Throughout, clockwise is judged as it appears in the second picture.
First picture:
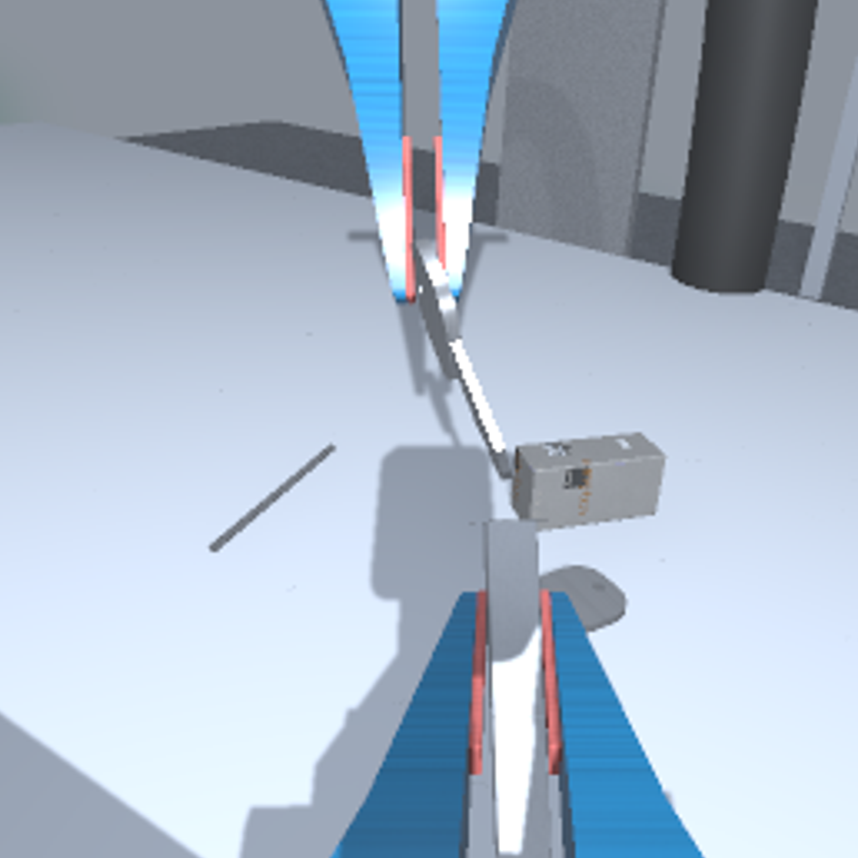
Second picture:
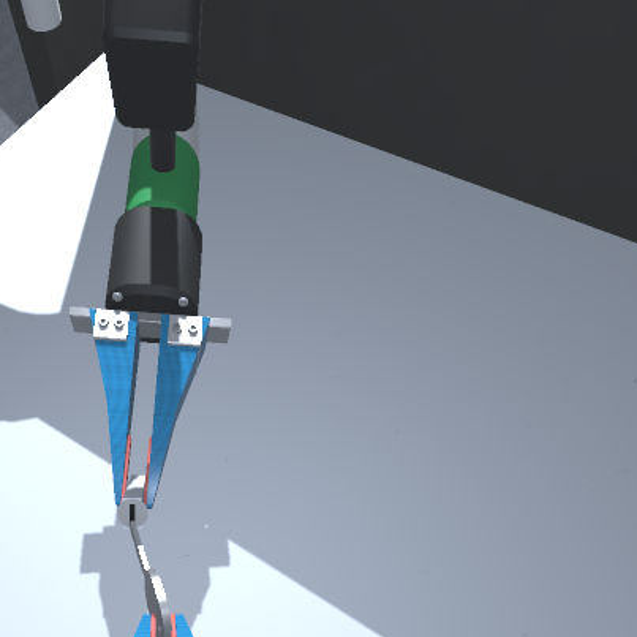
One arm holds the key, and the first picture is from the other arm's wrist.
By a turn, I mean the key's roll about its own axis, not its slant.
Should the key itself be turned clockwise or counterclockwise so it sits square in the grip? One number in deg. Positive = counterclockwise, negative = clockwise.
3
